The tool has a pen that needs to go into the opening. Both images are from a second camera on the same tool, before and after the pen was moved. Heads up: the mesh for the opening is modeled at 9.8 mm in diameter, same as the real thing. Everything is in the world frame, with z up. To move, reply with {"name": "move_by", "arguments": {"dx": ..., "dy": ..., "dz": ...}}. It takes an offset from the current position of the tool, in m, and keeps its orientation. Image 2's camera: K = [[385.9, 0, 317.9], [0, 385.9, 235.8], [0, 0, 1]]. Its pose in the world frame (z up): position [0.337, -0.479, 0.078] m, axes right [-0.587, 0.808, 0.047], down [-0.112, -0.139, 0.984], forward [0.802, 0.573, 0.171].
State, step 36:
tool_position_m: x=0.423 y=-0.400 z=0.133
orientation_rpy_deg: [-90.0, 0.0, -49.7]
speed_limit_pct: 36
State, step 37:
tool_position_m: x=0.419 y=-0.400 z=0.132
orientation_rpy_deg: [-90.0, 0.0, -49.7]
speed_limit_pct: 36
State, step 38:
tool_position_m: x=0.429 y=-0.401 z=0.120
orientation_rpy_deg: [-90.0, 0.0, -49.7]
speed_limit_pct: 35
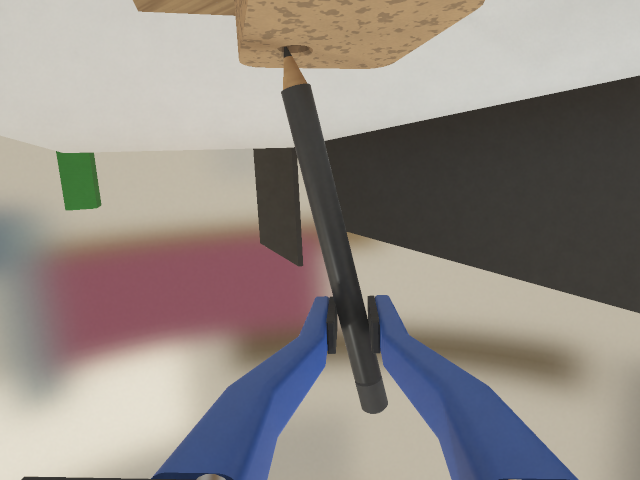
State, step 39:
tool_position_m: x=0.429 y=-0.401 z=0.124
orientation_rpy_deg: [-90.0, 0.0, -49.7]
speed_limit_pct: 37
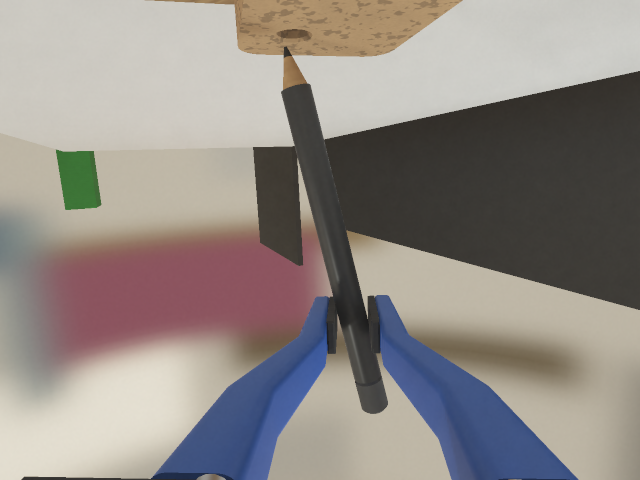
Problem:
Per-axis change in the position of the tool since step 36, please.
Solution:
x=0.006 y=-0.001 z=-0.009
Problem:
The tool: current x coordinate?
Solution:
0.429
